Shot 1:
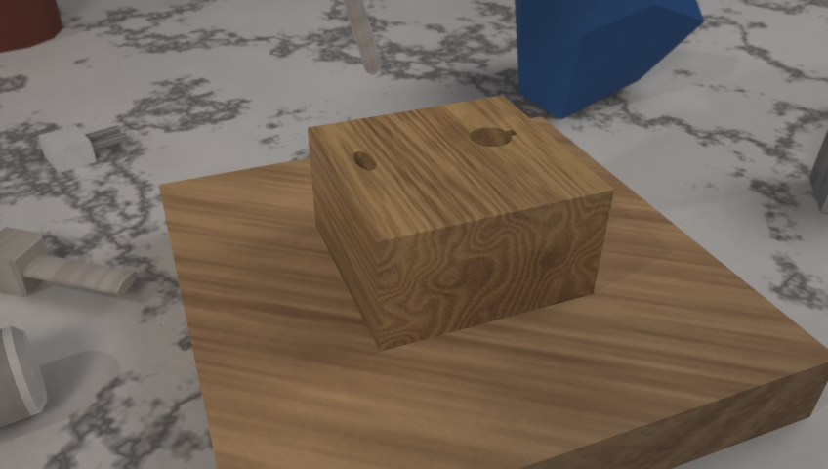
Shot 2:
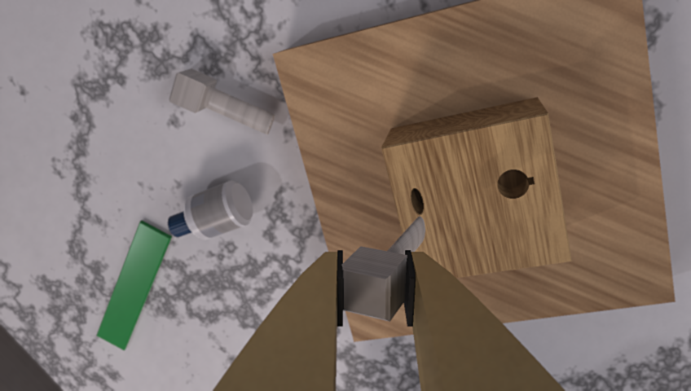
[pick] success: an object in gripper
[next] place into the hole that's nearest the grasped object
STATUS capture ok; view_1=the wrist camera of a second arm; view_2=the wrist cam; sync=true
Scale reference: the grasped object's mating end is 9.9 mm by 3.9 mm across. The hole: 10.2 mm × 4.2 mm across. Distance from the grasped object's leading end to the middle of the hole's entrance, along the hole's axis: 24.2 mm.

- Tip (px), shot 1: (372, 65)
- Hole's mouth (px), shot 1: (364, 159)
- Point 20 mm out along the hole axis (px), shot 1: (361, 81)
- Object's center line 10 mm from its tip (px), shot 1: (359, 22)
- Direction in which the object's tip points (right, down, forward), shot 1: [0.24, 0.75, 0.62]
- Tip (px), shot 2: (419, 230)
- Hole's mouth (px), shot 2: (417, 201)
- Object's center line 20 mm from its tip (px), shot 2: (398, 255)
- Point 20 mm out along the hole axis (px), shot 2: (412, 221)
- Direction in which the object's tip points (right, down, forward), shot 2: [0.42, -0.33, 0.85]
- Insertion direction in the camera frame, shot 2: [0.18, -0.32, 0.93]
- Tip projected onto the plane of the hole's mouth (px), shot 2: (424, 205)
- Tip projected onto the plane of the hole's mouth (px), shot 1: (375, 161)

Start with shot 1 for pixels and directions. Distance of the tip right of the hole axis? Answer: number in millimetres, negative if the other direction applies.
3

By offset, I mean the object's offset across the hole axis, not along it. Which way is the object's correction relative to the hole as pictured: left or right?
Left

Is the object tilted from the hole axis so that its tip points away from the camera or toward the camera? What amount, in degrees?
3° away

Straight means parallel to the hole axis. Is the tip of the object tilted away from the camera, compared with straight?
Yes

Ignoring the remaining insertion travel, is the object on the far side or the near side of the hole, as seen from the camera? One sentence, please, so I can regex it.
It is on the near side.

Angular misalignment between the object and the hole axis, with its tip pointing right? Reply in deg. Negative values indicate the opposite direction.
14

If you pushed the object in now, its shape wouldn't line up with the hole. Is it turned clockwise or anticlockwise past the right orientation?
It's turned clockwise past it.

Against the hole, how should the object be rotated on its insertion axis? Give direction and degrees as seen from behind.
Anticlockwise 14°
